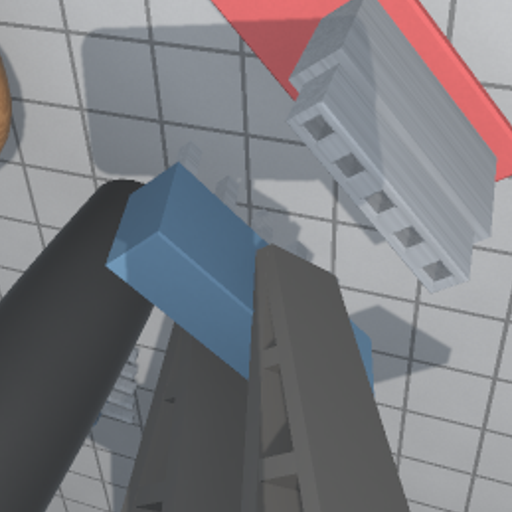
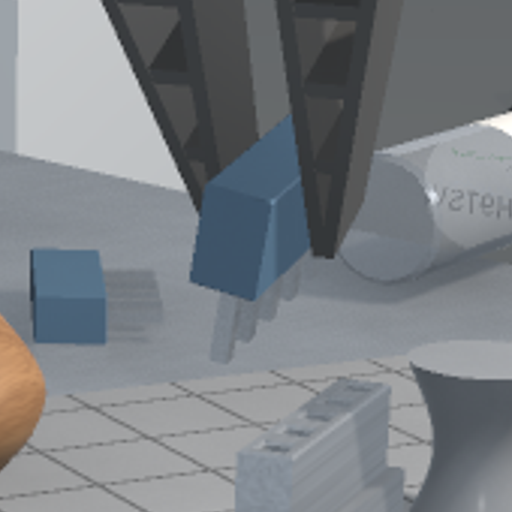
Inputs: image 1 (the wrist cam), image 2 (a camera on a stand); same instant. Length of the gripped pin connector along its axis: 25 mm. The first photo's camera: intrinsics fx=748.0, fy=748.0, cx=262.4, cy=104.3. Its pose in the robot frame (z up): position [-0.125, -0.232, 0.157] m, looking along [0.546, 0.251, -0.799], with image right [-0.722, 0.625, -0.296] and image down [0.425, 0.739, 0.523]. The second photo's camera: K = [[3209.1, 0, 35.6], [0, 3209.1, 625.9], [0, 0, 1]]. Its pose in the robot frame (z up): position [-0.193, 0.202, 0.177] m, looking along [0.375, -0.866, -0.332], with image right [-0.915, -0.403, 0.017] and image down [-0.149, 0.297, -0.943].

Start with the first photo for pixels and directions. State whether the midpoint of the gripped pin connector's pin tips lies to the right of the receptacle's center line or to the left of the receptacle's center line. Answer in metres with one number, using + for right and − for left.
-0.0161

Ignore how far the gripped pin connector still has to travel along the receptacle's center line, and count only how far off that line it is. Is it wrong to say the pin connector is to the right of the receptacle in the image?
Yes

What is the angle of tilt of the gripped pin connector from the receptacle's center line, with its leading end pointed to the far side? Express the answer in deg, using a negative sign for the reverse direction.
4

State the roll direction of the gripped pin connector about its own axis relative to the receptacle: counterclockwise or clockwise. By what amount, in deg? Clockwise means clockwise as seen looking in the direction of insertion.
0°

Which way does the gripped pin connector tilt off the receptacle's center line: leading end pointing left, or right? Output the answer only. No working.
Left

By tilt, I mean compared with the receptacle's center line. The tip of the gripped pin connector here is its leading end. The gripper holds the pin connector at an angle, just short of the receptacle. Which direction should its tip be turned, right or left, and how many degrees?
Right, 13 degrees
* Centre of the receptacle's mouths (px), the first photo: (379, 204)
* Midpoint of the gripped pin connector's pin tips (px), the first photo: (263, 216)
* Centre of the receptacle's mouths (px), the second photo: (316, 415)
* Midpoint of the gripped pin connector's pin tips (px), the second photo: (264, 316)
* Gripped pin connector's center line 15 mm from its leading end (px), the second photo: (283, 212)
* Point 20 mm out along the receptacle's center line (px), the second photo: (324, 263)
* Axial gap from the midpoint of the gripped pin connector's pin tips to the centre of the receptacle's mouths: 0.0093 m
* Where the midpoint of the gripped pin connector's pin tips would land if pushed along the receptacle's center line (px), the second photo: (261, 384)
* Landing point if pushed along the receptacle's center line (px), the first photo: (279, 180)

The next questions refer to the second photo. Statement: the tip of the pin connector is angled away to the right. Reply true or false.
false

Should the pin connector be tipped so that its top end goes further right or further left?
left

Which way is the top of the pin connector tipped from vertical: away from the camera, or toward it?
toward

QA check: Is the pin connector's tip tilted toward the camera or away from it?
The tip is tilted 11° away from the camera.
